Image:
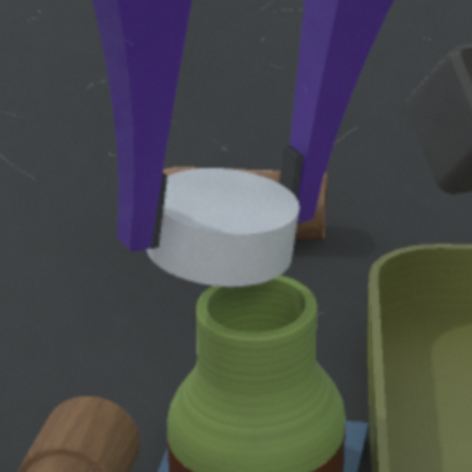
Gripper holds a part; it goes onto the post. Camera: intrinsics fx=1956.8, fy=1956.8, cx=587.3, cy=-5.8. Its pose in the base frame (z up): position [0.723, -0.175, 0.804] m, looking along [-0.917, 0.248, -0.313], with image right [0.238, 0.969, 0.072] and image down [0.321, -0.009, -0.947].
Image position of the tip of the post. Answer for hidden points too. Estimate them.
(256, 304)
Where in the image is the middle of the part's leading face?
(219, 251)
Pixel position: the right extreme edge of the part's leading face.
(291, 257)
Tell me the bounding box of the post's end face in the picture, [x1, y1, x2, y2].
[198, 273, 314, 337]
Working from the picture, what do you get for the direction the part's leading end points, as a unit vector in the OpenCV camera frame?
[-0.18, 0.93, 0.32]
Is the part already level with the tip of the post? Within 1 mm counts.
no
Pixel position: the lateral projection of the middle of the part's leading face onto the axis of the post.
(256, 249)
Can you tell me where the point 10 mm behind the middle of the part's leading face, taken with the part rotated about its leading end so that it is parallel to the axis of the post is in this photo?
(218, 216)
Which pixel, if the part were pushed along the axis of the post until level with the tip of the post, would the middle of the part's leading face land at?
(219, 306)
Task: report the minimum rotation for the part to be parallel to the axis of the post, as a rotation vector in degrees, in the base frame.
[8, 4, -1]
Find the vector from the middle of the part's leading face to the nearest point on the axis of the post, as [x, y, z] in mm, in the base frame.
[0.1, 9.1, 0.3]
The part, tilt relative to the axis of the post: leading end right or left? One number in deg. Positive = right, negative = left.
-7
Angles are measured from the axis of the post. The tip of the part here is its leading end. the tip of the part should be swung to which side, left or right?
right
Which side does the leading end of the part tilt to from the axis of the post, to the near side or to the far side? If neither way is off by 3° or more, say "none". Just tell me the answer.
near side
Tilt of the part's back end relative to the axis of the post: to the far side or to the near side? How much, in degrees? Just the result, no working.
far side, 5°
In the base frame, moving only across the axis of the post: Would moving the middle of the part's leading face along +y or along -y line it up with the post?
+y
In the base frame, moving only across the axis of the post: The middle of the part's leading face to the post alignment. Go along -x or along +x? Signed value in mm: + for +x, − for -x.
0.1
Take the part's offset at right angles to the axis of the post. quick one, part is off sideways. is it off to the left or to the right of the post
to the left
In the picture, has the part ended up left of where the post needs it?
Yes
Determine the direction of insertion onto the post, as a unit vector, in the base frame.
[-0.10, 0.03, -0.99]
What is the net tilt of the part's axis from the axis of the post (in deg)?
9°
